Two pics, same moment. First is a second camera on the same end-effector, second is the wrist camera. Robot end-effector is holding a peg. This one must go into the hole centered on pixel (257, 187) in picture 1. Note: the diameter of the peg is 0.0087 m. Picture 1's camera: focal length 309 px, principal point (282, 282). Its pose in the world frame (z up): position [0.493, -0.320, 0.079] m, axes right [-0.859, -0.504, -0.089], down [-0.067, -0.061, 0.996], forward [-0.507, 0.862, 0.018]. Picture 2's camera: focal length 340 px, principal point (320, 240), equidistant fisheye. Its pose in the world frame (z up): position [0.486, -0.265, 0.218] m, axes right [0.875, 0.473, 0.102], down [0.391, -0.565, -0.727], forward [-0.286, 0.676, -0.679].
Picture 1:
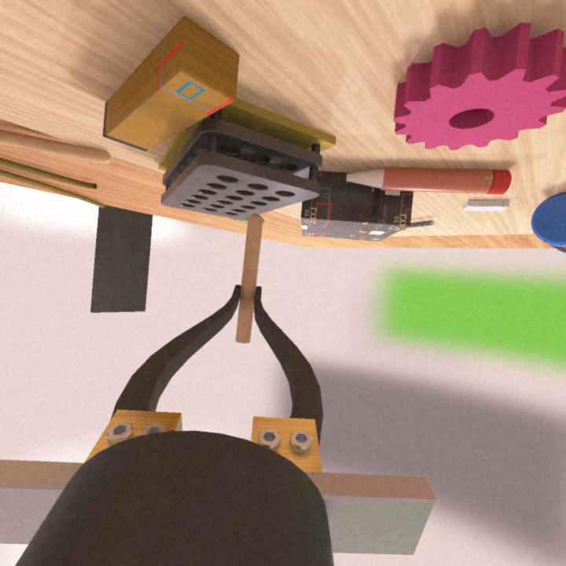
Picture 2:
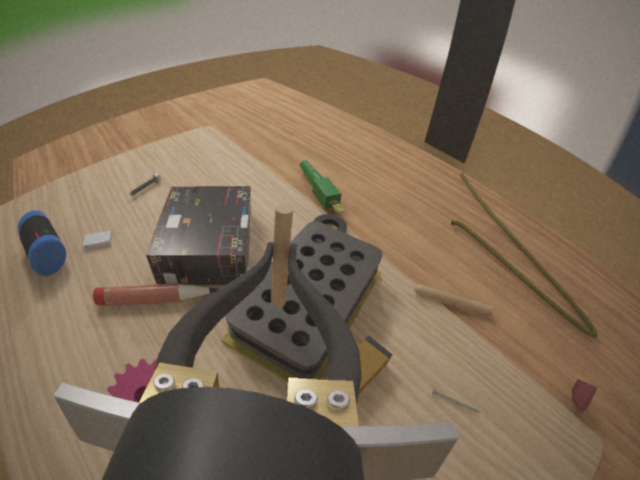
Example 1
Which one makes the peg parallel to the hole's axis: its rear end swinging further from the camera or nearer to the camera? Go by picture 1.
nearer

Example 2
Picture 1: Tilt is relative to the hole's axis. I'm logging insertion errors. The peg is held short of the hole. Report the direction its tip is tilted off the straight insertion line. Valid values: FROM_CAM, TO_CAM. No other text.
TO_CAM

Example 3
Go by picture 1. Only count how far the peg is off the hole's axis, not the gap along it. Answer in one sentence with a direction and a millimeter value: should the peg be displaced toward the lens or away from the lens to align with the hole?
It should be displaced 6.8 mm toward the lens.

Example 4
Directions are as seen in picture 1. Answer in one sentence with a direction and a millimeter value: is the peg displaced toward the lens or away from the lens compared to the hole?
It is displaced 6.8 mm away from the lens.
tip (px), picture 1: (256, 213)
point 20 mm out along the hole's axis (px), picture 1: (254, 223)
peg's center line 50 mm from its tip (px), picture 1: (247, 301)
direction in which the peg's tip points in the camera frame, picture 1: [0.11, -0.99, -0.06]
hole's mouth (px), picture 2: (277, 325)
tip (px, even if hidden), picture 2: (278, 305)
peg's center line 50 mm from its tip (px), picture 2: (281, 245)
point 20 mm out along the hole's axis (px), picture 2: (277, 307)
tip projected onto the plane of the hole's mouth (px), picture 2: (278, 316)
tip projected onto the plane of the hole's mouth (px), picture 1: (258, 190)

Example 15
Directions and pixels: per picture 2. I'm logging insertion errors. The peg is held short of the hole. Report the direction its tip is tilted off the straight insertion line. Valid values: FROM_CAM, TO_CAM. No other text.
TO_CAM

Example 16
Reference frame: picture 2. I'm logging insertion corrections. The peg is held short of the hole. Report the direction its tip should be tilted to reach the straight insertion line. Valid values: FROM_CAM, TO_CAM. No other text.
FROM_CAM
